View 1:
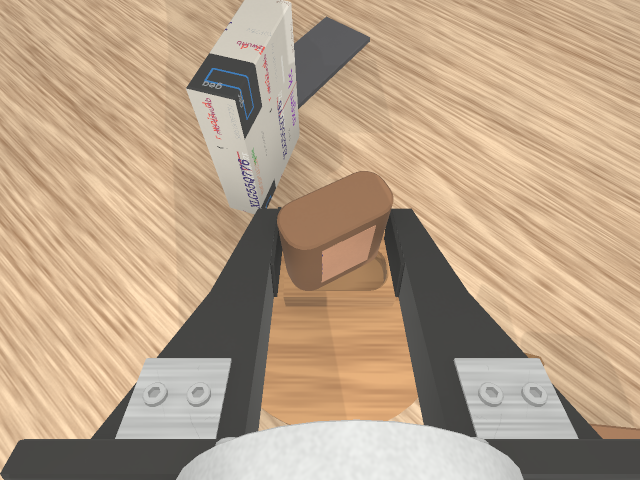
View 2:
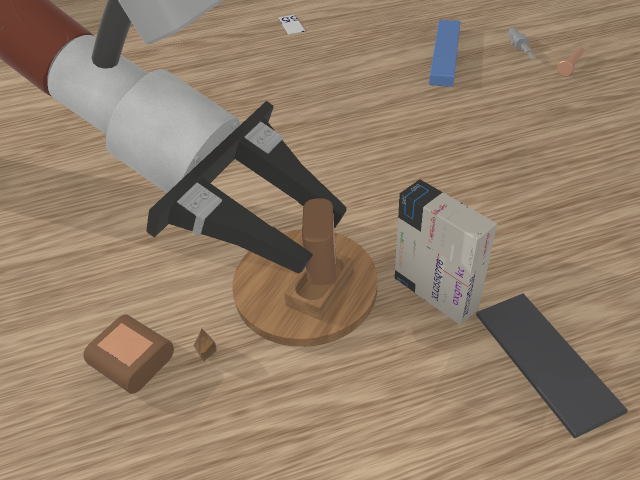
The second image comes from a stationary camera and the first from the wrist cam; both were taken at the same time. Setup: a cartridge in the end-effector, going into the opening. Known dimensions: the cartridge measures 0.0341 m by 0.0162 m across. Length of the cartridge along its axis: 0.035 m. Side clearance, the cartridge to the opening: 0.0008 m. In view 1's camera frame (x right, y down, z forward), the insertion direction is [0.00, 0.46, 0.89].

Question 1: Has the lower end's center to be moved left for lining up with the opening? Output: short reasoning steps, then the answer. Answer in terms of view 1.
Lower end at [332, 257], opening at [339, 267]
Gap along the axis ≈ 8.1 mm
Pushed straight in, it lands at [332, 266]
Its miss has a component of 7.3 px left
Scale that way ≈ 2.65 px/mm
Offset = 7.3 / 2.65 = 2.8 mm
=> no
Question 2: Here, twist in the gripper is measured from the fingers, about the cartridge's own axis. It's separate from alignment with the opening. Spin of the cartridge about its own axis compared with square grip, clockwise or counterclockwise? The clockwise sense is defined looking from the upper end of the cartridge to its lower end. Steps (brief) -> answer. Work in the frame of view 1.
Across its lower end, its midline runs from [292, 277] to [371, 238]
Square in the fingers, that would run from [287, 257] to [378, 257]
So it's rolled about 28° counterclockwise
=> counterclockwise
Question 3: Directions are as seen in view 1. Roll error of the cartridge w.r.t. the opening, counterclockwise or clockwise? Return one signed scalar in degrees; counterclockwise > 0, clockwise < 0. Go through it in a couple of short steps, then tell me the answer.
Across its lower end, its midline runs from [292, 277] to [371, 238]
Matched to the opening, that would run from [287, 257] to [378, 257]
So it's rolled about 28° counterclockwise
=> 28
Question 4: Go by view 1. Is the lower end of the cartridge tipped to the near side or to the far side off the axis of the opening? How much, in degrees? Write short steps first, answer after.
If it were straight, the cartridge would be seen about 25° from end-on
It's seen about 24° from end-on
Its upper end leans 25 - 24 = 1° to the near side, so its lower end points to the far side
=> far side, 1°
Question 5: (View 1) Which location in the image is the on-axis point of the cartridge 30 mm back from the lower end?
[335, 216]
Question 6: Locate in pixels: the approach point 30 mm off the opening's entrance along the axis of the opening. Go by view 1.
[343, 228]
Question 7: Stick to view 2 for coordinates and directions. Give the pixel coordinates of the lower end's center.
[321, 263]
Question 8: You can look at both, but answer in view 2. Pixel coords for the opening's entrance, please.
[319, 276]
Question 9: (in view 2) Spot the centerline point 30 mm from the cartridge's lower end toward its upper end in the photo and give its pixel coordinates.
[318, 225]
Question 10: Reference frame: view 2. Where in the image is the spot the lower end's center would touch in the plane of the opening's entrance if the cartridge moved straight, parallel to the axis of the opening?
[322, 273]
